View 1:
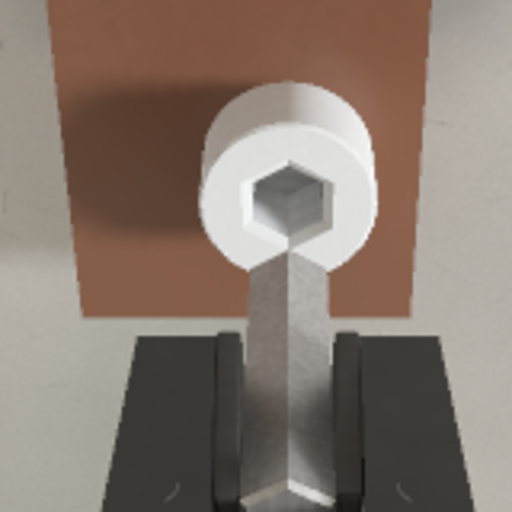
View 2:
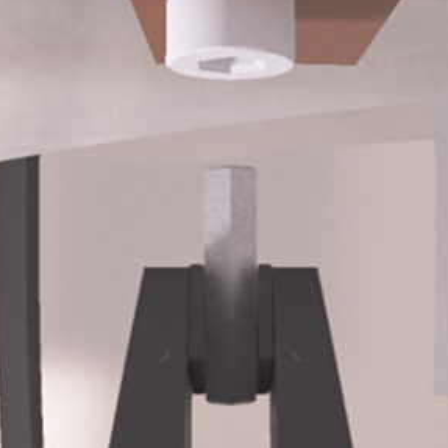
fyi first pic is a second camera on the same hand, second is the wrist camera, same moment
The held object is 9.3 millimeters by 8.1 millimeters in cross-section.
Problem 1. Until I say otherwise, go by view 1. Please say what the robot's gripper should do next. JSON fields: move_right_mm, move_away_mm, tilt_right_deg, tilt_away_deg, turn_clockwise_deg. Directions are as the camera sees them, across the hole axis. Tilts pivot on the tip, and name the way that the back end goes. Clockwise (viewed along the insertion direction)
{"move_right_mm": -0.1, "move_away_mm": 0.0, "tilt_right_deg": 0, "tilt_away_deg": 0, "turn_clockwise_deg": 0}
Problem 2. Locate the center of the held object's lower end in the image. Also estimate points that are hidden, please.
[288, 284]
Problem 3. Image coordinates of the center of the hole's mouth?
[287, 206]
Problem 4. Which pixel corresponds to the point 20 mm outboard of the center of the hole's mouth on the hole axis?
[287, 301]
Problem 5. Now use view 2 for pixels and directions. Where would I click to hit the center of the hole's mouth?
[230, 65]
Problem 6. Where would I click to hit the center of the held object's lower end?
[230, 168]
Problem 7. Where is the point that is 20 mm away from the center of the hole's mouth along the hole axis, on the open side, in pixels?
[230, 188]
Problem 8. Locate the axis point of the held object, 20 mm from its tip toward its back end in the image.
[230, 294]
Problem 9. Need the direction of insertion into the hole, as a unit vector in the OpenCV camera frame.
[0.00, -1.00, -0.06]
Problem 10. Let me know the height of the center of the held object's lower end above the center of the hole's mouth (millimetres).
16.7
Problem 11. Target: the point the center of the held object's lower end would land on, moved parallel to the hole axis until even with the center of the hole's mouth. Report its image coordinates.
[230, 65]
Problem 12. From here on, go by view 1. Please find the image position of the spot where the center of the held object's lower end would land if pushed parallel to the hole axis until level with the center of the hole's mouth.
[288, 205]
